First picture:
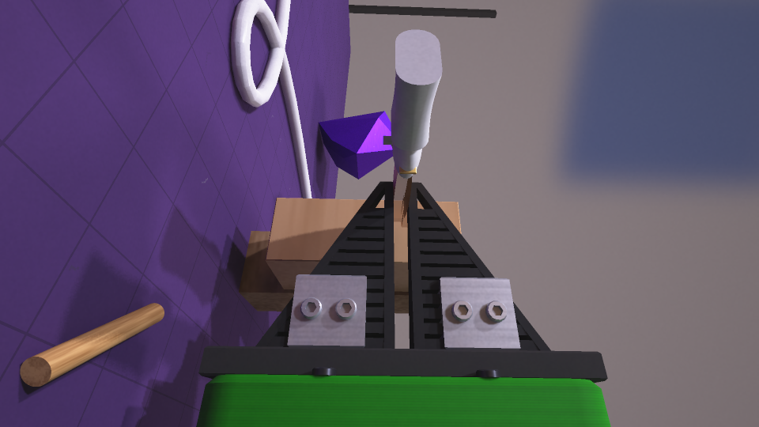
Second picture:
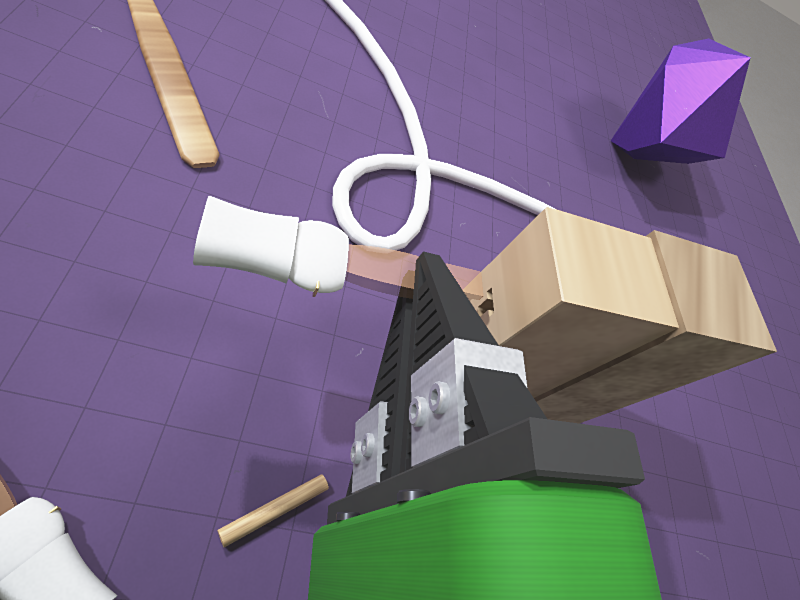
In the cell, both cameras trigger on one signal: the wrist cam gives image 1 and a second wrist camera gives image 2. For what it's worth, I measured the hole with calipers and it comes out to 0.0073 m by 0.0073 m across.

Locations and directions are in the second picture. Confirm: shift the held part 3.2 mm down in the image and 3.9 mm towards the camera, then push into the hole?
Not yet. That move goes the wrong way. Move the held part 3.2 mm down in the image and 3.9 mm away from the camera. Then guide it straight in.
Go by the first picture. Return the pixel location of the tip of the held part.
[397, 218]
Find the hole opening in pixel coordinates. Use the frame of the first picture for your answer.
[381, 227]
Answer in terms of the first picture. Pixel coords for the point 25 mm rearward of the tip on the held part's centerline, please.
[403, 173]
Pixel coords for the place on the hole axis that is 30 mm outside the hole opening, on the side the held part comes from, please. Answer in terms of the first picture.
[384, 176]
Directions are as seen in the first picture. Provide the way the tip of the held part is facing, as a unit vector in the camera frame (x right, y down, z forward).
[-0.03, 0.49, 0.87]
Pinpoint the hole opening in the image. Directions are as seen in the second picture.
[485, 306]
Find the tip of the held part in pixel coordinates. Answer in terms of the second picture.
[475, 290]
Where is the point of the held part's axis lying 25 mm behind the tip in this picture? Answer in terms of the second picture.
[377, 268]
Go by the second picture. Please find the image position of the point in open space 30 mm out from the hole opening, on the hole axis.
[372, 282]
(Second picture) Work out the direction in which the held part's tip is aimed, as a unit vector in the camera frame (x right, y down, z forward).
[0.93, 0.19, 0.32]
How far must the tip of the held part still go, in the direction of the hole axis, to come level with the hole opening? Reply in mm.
5.6 mm
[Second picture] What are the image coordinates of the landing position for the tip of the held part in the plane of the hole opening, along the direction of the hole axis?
[495, 295]
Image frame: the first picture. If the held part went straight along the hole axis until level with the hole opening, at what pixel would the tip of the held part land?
[396, 226]
